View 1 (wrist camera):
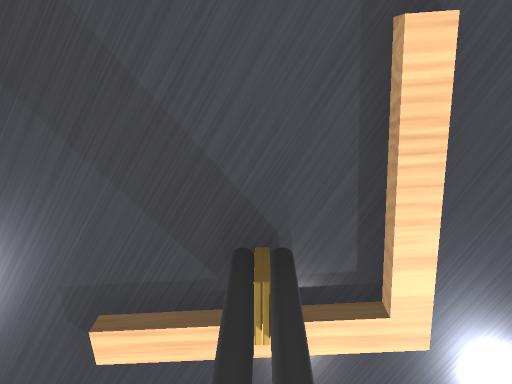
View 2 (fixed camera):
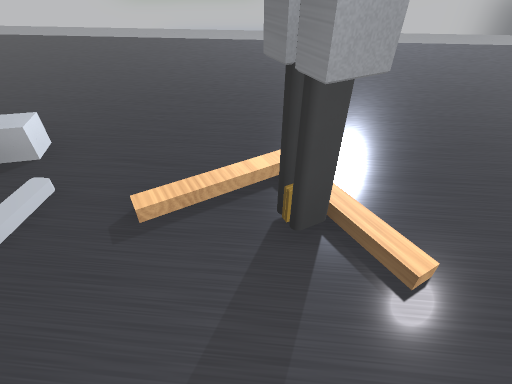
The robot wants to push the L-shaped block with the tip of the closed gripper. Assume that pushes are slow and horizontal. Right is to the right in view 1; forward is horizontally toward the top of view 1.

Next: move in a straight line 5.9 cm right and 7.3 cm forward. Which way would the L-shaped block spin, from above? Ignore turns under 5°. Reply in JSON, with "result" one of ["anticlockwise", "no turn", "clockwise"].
{"result": "clockwise"}

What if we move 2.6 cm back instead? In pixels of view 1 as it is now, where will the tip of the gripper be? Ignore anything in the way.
(261, 334)

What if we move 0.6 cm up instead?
(262, 284)
